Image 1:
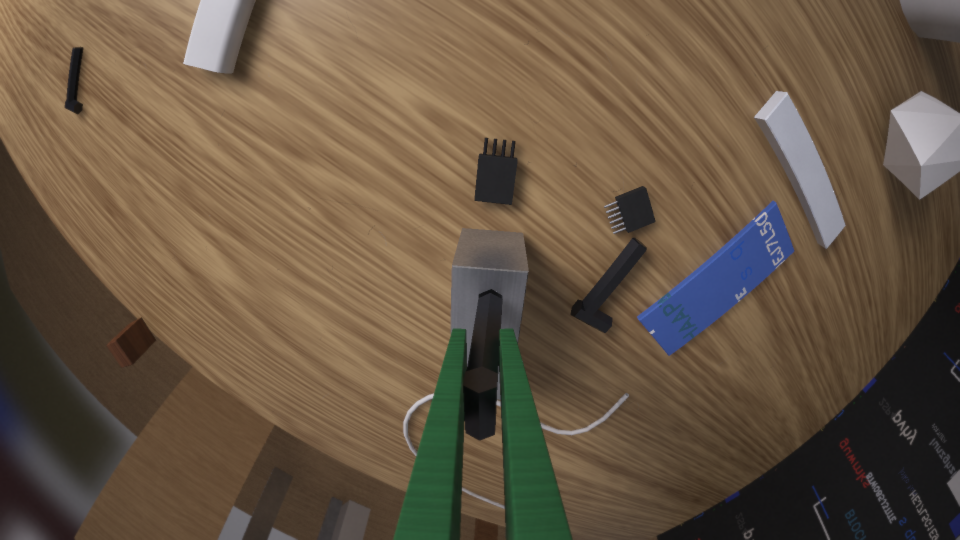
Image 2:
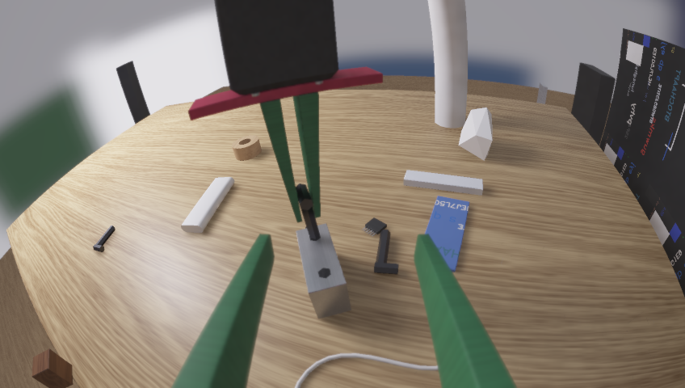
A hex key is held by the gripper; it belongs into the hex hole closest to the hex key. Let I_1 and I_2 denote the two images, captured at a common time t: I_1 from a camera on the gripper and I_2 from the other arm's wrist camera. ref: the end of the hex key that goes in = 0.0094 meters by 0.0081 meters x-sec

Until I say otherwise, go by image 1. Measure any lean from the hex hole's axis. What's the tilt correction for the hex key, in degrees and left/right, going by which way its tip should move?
2° left
